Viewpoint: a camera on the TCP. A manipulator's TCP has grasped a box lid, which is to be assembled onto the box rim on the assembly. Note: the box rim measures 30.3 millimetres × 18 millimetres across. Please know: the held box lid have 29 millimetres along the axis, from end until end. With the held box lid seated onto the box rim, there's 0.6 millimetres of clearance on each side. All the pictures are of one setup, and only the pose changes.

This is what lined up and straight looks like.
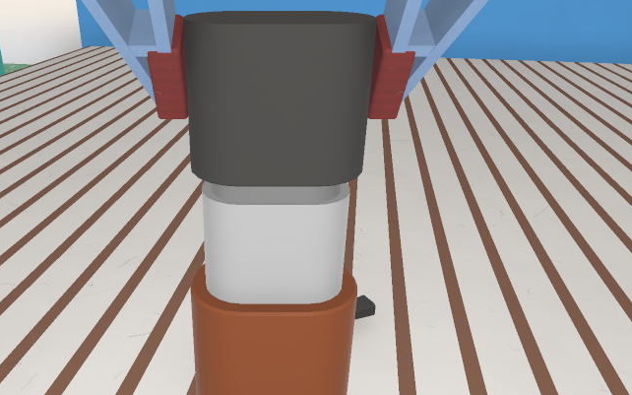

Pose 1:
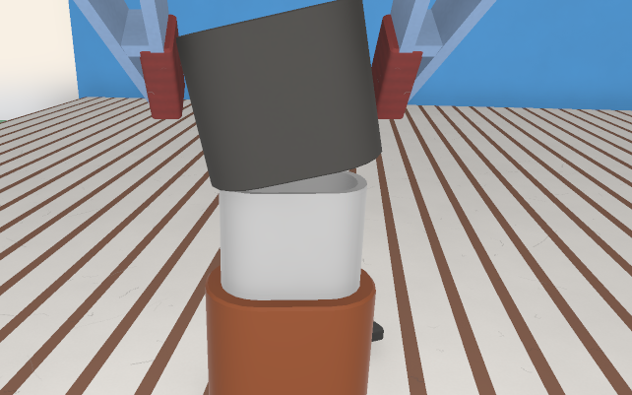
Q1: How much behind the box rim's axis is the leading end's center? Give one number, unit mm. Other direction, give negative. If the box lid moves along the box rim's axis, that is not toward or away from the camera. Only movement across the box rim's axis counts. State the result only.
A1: -2.0
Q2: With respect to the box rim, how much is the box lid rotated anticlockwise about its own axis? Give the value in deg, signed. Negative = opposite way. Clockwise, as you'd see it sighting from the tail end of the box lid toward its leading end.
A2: -1
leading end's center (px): (294, 165)
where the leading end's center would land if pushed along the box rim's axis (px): (294, 183)
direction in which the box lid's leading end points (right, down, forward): [0.21, 0.92, 0.34]
